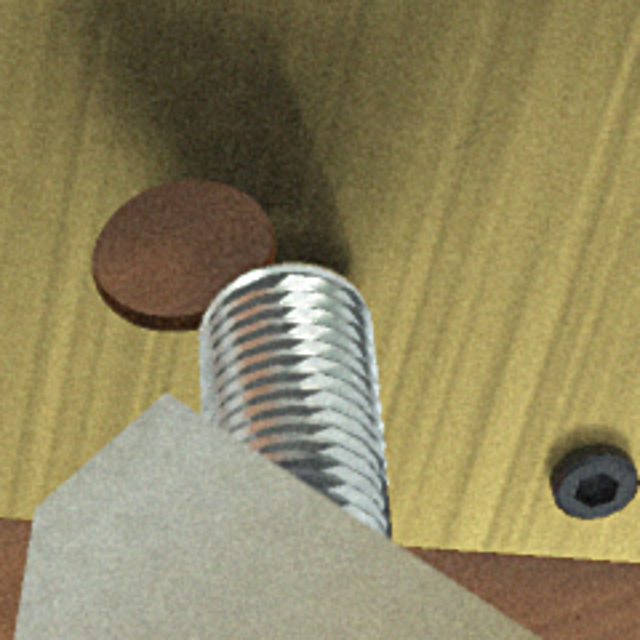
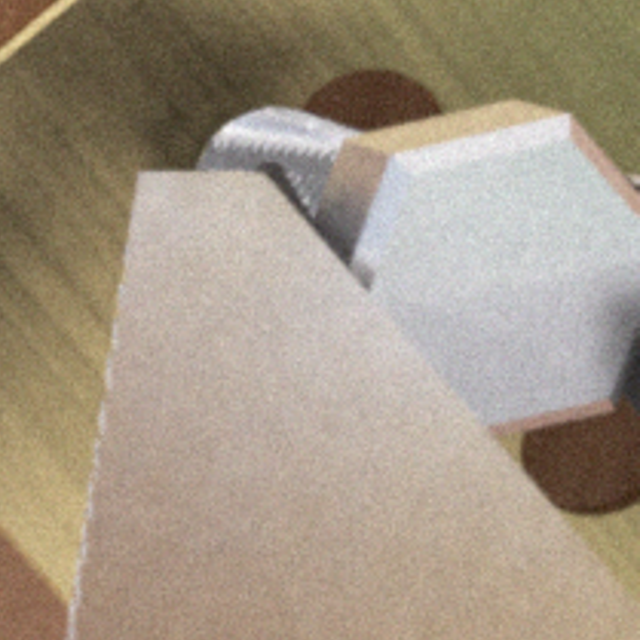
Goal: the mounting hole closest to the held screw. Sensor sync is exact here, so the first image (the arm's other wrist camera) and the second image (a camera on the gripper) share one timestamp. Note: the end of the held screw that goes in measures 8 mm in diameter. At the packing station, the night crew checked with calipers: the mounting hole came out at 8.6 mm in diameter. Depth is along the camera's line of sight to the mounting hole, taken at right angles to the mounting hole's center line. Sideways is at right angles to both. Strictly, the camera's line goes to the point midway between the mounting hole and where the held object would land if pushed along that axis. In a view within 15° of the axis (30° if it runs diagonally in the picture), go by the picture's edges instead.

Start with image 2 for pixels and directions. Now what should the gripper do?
Tilt the held screw's rear end 5.2° toward the bottom of the picture, pivoting on its tip. Shift the held screw 5.5 mm right and 1.5 mm toward the top of the picture. Then guide it straight in.
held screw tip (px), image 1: (284, 326)
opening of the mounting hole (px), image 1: (182, 257)
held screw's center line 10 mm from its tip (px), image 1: (291, 453)
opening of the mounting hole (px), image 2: (366, 149)
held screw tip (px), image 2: (267, 183)
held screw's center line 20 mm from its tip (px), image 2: (407, 243)
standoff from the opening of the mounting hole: 1.6 mm
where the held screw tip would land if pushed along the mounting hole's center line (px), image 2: (258, 176)
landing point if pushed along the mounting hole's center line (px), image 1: (280, 309)
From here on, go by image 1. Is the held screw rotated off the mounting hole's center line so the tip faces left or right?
right
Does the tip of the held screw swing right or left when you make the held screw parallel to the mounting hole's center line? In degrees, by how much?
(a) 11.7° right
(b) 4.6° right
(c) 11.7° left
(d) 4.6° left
d
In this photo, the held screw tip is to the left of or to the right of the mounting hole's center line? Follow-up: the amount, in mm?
right, 4.0 mm
